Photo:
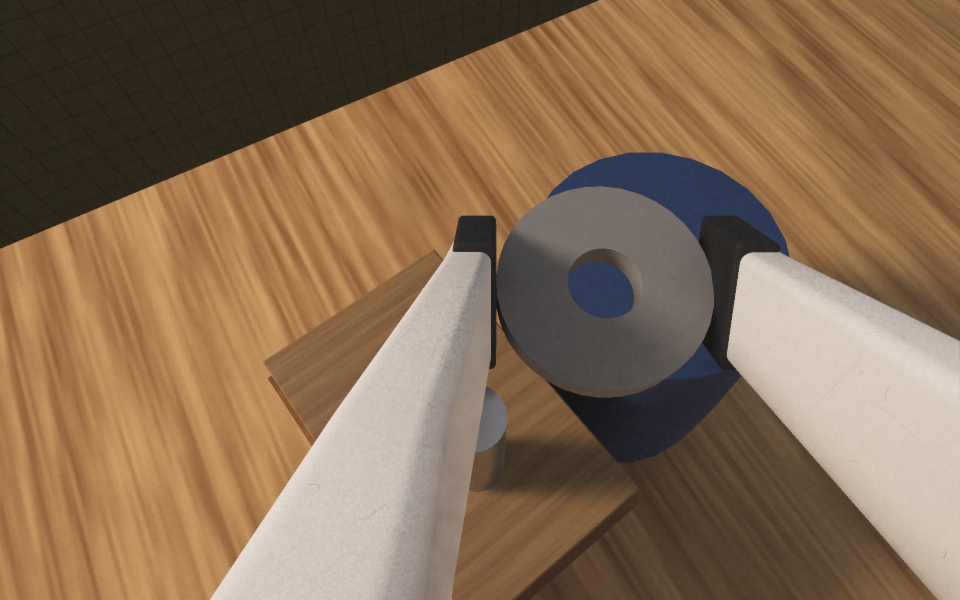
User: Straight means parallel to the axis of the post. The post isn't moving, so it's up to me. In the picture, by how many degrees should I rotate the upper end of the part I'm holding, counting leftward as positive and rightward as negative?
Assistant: 3°
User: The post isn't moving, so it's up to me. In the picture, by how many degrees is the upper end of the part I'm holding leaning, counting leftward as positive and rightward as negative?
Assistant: -3°
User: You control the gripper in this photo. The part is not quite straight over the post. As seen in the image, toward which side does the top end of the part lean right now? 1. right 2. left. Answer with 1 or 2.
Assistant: 1
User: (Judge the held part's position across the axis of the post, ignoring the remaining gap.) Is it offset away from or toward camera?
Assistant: Away
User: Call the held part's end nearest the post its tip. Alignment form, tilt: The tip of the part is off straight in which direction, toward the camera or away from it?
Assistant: The tip is off straight by 7° away from the camera.
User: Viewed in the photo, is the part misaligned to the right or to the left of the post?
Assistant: Right
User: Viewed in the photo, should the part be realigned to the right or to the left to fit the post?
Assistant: Left
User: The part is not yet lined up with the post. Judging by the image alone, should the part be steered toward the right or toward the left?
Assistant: Toward the left
